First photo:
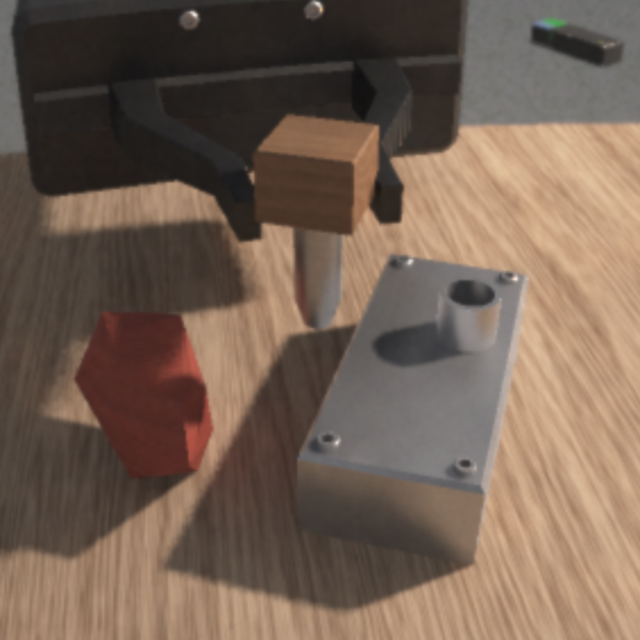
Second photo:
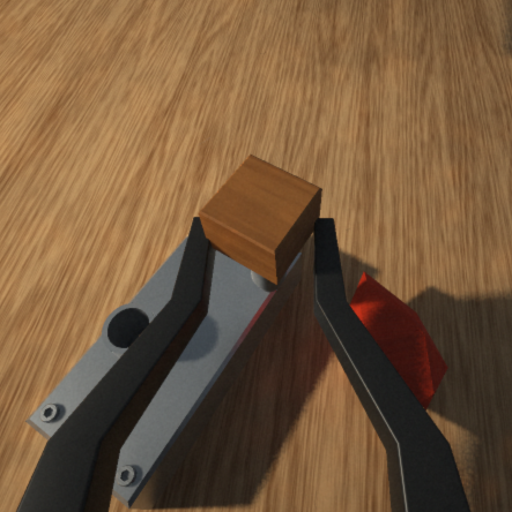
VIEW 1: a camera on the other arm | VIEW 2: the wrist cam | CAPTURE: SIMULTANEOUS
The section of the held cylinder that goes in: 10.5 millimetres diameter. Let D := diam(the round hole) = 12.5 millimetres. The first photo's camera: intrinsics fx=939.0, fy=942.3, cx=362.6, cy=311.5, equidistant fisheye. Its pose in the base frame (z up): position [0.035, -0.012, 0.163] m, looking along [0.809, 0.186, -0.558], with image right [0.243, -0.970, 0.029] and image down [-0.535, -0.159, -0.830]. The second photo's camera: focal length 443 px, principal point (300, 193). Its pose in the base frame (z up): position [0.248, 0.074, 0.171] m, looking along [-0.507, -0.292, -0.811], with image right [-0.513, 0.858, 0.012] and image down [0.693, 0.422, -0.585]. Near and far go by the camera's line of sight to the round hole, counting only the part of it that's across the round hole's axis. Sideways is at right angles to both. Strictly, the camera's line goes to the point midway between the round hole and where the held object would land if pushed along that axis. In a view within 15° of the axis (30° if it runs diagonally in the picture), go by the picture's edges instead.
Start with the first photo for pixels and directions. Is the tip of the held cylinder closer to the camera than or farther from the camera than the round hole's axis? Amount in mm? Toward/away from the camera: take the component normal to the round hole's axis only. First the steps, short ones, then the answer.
The first photo: leading end at (317, 320), round hole at (470, 292)
The second photo: leading end at (269, 281), round hole at (128, 327)
Let g be the gap along the axis, d the offset away from the first photo's camera, and s the offset to the right in the first photo
s ≈ -35.9 mm
In the first photo it looks -9.8 mm out along the axis: 0.85 g + 0.53 d + 0.05 s = -9.8
In the second photo it looks 37.6 mm across the axis (right is positive): -0.93 d - 0.37 s = 37.6
Solving: g = 6.9 mm, d = -26.1 mm
So: 26.1 mm closer
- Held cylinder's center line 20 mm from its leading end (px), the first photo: (317, 242)
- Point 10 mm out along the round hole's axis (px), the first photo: (474, 258)
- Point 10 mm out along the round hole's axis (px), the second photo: (117, 315)
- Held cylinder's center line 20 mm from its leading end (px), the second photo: (266, 250)
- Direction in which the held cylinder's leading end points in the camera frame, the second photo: [-0.01, 0.58, 0.81]
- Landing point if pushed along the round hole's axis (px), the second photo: (270, 291)
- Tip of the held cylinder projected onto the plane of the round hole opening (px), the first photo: (317, 345)
